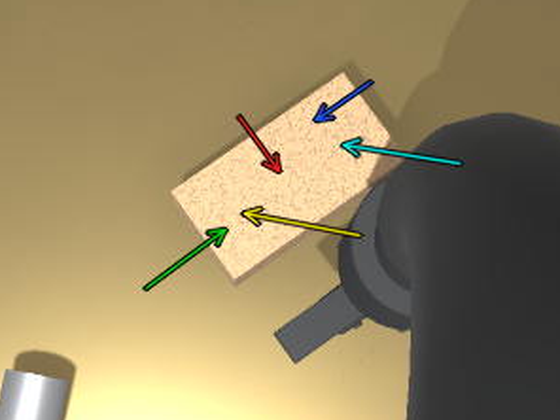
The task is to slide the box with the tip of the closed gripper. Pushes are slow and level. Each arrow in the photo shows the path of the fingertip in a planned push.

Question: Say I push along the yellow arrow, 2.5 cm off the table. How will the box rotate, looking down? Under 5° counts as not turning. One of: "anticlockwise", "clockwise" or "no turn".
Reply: clockwise
